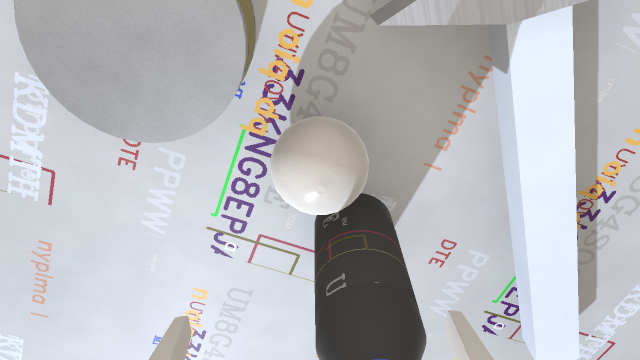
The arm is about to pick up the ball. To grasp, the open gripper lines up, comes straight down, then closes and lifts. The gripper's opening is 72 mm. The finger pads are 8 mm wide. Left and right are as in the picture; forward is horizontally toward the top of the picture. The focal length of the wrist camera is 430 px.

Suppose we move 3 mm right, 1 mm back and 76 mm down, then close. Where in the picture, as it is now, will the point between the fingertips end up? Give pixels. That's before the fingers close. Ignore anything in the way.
(321, 189)

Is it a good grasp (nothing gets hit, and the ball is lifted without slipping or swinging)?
No.

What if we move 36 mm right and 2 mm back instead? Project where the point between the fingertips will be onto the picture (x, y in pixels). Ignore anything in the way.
(444, 326)

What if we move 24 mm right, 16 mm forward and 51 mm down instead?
(383, 182)

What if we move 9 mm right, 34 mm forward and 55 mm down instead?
(342, 133)

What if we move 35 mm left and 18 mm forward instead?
(182, 274)

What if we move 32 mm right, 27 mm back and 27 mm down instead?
(405, 317)

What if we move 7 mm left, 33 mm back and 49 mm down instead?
(301, 290)
